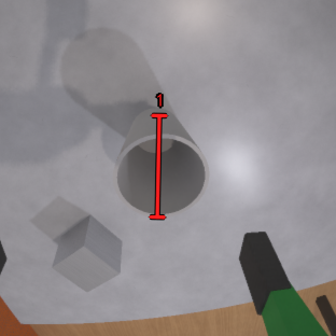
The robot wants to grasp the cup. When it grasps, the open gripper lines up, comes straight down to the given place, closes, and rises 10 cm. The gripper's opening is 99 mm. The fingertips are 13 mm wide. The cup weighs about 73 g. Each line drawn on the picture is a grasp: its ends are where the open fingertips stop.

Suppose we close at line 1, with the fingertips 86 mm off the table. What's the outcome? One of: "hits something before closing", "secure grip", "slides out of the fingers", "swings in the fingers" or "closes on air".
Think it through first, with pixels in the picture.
Open fingertips: (157, 217) and (159, 115)
Way in: clear.
The fingers overlap it by 15 mm from their tips.
Width at the pads: 77 mm
Once gripped, the pads press on it head-on.
Weight: about 73 g
Center of mass: (158, 150), 4 mm horizontally from the middle of where it's gripped
The pads can hold that.
Answer: secure grip
